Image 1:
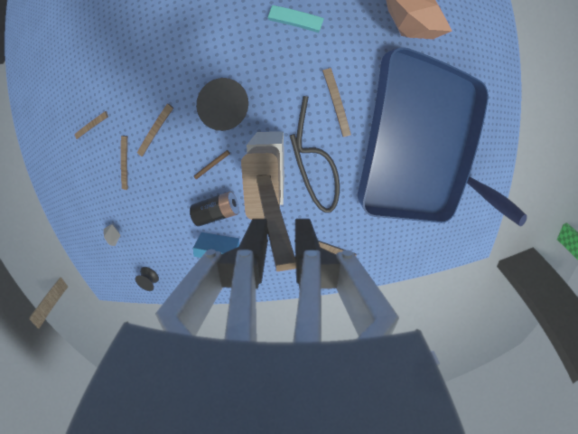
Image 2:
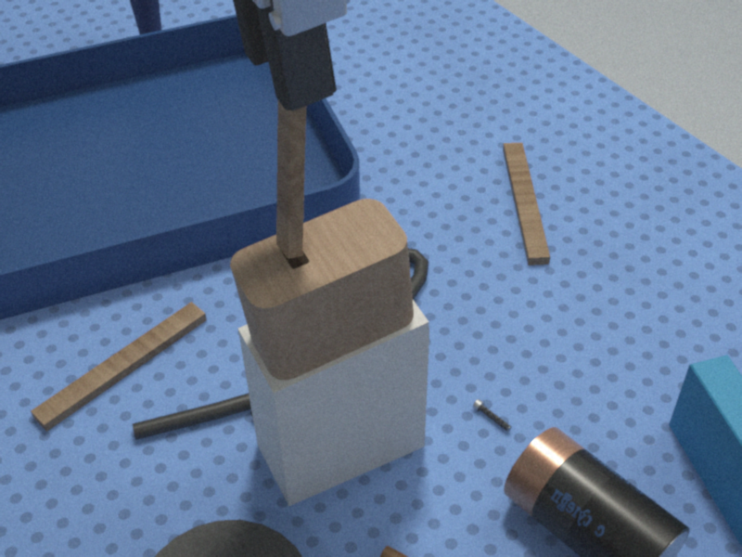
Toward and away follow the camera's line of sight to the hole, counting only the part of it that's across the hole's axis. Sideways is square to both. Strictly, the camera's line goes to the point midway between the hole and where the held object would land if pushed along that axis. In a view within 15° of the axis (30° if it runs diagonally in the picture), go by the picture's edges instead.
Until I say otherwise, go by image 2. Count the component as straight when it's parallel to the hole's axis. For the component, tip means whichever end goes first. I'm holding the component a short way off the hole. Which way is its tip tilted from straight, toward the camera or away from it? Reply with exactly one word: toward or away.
toward

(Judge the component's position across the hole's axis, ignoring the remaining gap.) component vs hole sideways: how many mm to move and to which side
1.3 mm, right

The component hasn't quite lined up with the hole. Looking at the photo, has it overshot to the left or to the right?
It has overshot to the left.

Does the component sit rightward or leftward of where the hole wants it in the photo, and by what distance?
Leftward, 1.3 mm

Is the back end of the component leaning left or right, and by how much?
Right, 11.6°

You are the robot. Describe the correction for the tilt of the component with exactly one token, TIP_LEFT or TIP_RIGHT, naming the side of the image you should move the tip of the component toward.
TIP_RIGHT
